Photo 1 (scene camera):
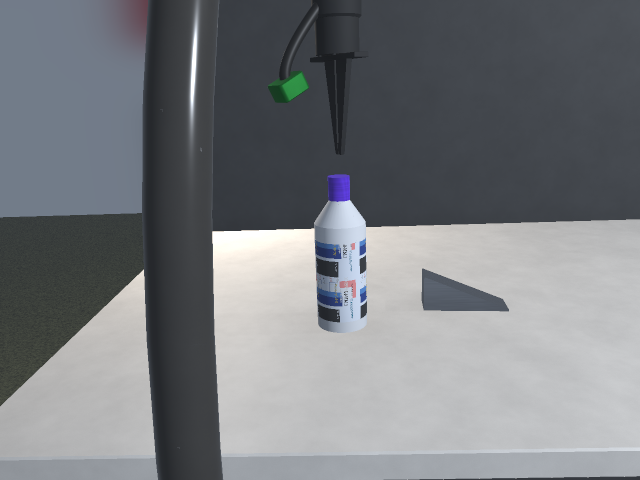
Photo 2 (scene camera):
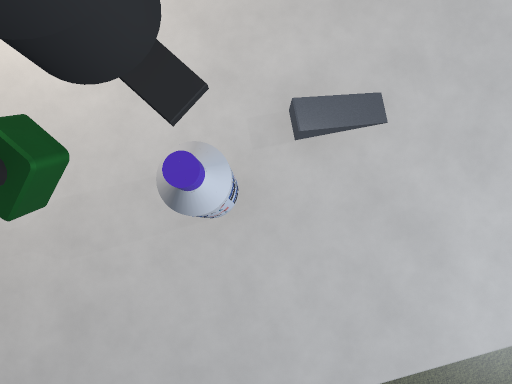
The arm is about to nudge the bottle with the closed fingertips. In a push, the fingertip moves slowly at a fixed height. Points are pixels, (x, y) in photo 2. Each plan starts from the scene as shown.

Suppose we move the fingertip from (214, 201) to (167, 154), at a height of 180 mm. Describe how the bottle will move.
It starts to tip over.

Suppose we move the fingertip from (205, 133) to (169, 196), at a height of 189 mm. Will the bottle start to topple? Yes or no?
Yes
